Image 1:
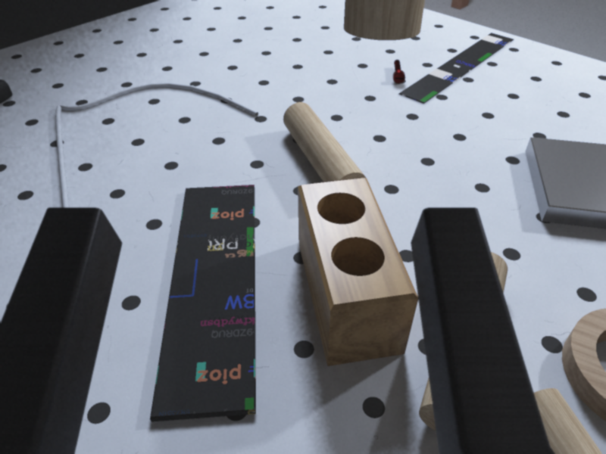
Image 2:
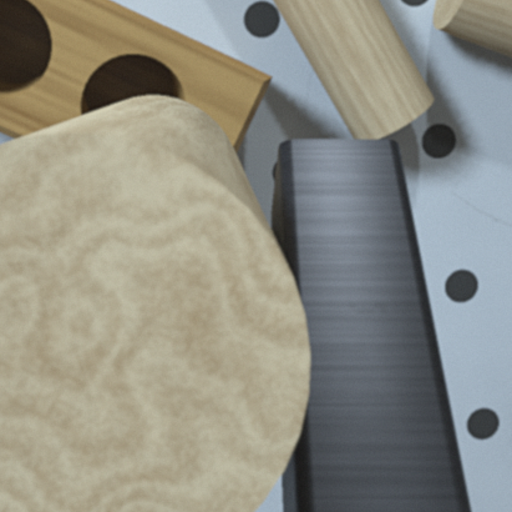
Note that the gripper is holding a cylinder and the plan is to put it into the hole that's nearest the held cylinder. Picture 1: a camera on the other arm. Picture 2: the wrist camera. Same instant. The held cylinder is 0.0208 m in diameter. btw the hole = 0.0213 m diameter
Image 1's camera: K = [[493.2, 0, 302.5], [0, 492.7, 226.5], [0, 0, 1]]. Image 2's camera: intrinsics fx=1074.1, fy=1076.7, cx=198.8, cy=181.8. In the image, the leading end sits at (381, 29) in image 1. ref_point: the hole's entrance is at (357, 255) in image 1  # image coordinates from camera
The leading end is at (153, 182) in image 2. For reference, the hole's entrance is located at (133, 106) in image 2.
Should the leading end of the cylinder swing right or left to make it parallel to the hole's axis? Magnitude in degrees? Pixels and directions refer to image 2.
5° left
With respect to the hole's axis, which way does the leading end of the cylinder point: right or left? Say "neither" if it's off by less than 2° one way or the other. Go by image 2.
Right
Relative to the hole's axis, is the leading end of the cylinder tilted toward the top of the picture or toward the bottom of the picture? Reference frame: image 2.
Down
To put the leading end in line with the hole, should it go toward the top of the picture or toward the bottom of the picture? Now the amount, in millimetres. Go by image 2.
0.2 mm down
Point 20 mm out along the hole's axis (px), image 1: (361, 218)
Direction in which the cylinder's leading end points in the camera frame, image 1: [0.00, 0.80, 0.60]
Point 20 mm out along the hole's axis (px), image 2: (136, 117)
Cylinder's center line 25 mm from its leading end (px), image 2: (142, 208)
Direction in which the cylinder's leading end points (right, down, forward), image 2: [0.00, -0.10, 0.99]
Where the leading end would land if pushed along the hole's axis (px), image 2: (133, 105)
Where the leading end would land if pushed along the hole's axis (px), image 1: (358, 255)
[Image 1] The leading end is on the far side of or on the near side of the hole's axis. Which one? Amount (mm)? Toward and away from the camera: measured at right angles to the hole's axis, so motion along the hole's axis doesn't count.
0.1 mm to the far side
